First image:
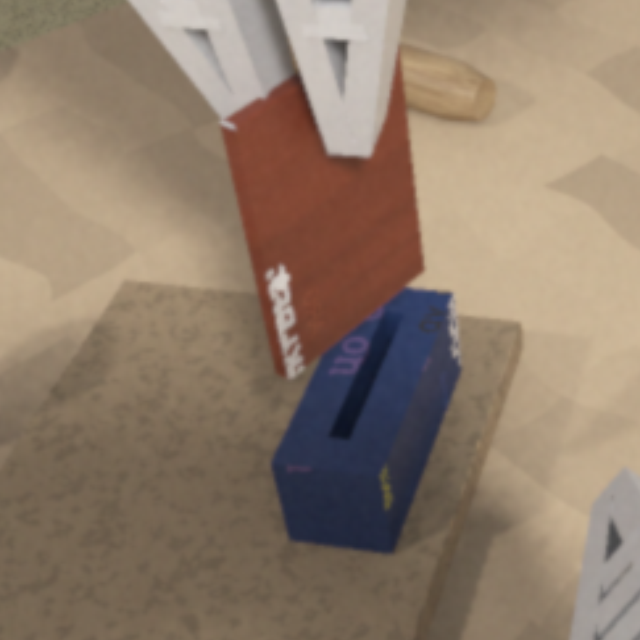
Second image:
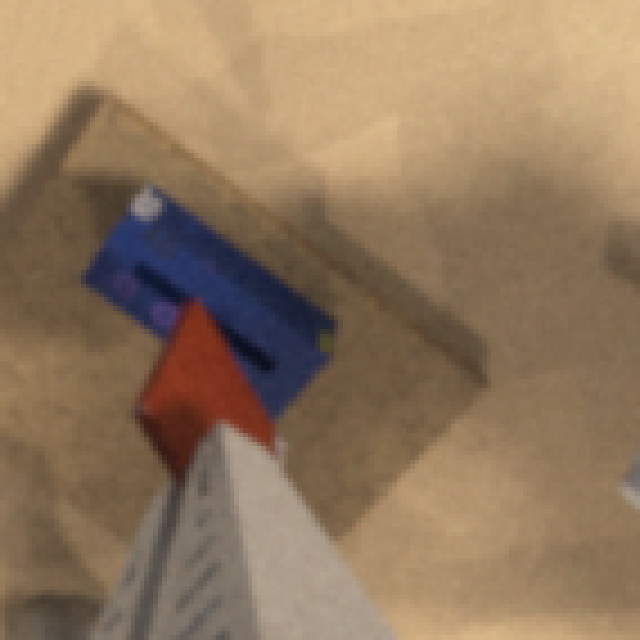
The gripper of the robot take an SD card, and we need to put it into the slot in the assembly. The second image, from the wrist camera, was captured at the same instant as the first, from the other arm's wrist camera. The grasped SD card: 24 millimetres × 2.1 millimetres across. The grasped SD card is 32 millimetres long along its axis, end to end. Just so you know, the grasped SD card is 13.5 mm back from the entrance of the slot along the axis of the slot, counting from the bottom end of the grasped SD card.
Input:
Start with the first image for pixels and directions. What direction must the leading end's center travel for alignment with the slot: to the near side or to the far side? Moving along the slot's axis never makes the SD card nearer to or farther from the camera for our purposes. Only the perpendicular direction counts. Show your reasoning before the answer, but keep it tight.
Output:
The first image: leading end at [353, 321], slot at [367, 372]
The second image: leading end at [236, 374], slot at [204, 318]
Let g be the gap along the axis, d the offset away from the first image's camera, and s the offset to the right in the first image
s ≈ -0.7 mm
In the first image it looks 6.0 mm out along the axis: 0.77 g + 0.64 d = 6.0
In the second image it looks 6.7 mm across the axis (right is positive): -0.99 d - 0.15 s = 6.7
Solving: g = 13.3 mm, d = -6.7 mm
Final answer: far side
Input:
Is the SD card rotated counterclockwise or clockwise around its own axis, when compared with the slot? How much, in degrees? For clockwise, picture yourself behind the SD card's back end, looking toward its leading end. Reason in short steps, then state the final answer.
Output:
Across its leading end, its midline runs from [282, 378] to [418, 269]
Matched to the slot, that would run from [321, 389] to [382, 260]
So it's rolled about 24° clockwise
Final answer: clockwise, 24 degrees
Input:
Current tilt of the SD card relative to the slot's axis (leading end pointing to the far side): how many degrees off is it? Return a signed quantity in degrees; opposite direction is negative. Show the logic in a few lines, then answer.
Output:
If it were straight, the SD card would be seen about 52° from end-on
It's seen about 52° from end-on
Its back end leans 52 - 52 = 0°
Final answer: 0
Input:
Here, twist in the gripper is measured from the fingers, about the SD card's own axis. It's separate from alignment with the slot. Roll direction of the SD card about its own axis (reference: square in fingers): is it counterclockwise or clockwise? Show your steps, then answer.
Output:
Across its leading end, its midline runs from [282, 378] to [418, 269]
Square in the fingers, that would run from [321, 389] to [382, 260]
So it's rolled about 24° clockwise
Final answer: clockwise
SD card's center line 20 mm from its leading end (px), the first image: [328, 173]
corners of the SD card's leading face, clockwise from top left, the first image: [276, 374], [411, 266], [425, 272], [289, 381]
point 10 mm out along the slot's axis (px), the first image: [357, 309]
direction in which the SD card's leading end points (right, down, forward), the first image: [0.04, 0.68, 0.73]
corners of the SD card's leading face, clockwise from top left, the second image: [183, 302], [197, 295], [286, 443], [272, 449]
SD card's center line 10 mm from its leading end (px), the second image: [225, 408]
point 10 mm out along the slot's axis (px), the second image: [193, 346]
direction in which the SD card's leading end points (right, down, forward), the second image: [0.14, -0.42, 0.90]
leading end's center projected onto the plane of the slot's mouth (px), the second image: [248, 335]
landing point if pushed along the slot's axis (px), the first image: [367, 407]
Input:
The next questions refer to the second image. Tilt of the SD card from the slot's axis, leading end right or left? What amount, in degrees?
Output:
0 degrees
